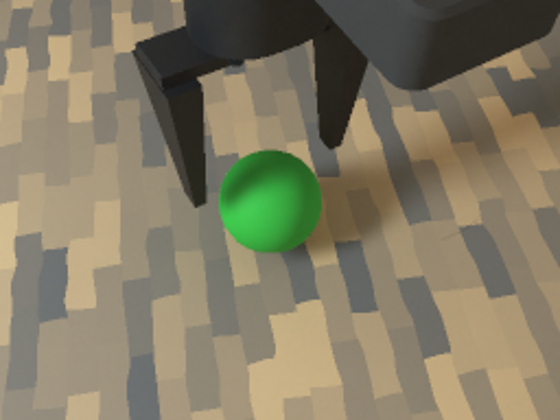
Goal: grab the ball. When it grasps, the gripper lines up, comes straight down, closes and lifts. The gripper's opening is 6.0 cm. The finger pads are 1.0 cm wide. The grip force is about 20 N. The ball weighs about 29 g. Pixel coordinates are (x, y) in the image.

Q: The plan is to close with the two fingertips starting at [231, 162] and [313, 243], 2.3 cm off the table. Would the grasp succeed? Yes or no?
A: Yes
